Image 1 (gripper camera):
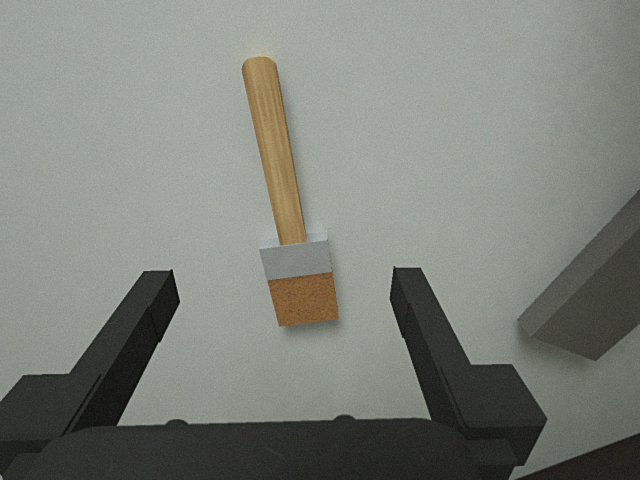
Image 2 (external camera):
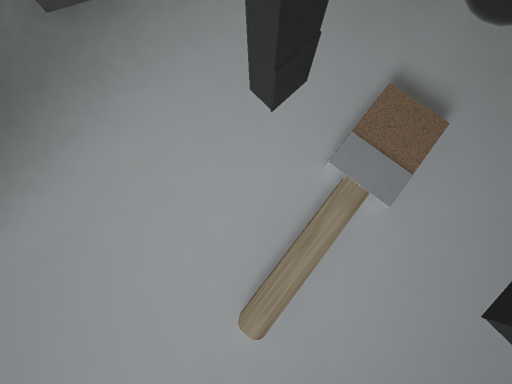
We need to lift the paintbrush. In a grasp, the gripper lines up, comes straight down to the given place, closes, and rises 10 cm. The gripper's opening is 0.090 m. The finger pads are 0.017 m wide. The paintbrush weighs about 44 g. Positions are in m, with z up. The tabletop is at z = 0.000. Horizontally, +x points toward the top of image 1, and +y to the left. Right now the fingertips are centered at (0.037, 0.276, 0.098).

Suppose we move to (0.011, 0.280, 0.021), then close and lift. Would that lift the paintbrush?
No.
